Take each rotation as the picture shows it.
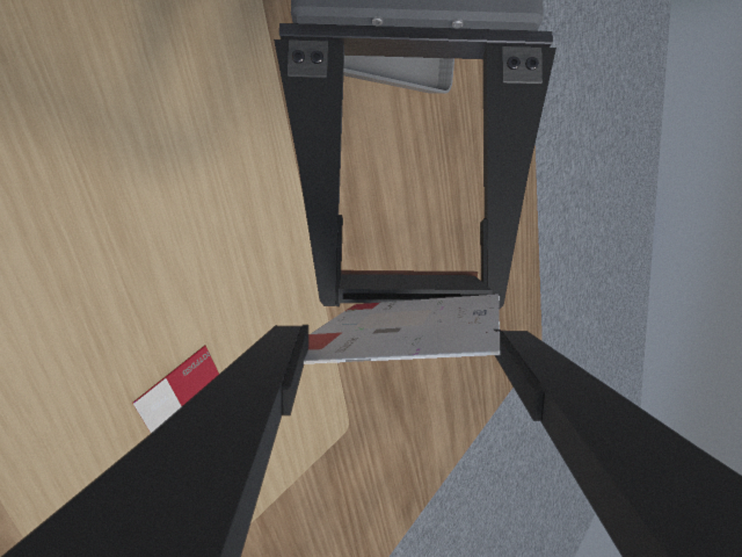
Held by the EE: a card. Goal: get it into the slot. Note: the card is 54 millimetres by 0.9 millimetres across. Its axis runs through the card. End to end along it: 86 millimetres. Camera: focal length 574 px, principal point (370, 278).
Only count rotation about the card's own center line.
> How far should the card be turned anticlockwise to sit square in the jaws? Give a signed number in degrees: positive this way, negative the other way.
-7

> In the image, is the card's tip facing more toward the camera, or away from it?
away

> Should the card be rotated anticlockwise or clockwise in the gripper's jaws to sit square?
clockwise
